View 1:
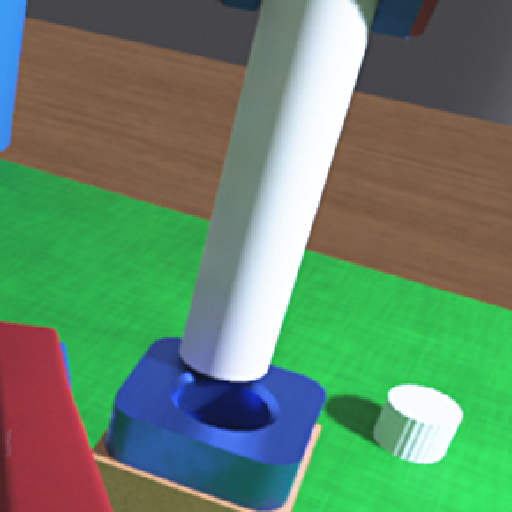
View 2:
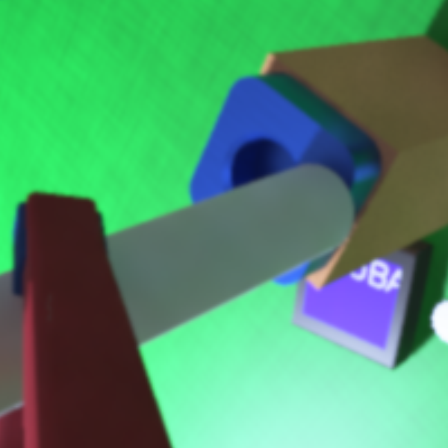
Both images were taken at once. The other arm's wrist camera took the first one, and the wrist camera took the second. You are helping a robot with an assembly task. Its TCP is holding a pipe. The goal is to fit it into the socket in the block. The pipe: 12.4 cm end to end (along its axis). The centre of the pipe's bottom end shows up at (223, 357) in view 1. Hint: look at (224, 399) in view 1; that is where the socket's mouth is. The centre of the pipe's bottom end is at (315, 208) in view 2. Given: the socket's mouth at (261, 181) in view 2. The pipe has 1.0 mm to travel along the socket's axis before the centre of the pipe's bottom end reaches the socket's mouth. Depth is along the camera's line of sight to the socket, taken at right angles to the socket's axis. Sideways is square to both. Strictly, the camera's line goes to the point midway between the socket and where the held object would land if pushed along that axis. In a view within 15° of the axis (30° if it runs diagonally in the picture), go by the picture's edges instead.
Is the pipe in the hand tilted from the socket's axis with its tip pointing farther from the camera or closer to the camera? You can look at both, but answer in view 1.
closer

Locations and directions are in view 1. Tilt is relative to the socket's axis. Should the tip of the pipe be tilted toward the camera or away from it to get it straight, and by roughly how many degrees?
Away from the camera, 2.4°

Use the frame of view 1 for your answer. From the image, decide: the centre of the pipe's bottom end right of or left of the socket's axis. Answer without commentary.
left

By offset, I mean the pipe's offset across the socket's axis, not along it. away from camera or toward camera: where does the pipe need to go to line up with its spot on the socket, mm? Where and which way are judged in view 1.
toward camera, 18.8 mm

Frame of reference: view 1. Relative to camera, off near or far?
Far
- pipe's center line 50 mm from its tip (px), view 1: (272, 176)
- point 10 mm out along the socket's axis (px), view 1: (234, 366)
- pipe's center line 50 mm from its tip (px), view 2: (200, 257)
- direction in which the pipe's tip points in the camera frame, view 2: [0.76, -0.29, 0.59]
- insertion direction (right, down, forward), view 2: [0.78, -0.27, 0.56]
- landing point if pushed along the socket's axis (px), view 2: (317, 207)
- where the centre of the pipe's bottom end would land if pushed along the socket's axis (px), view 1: (222, 361)
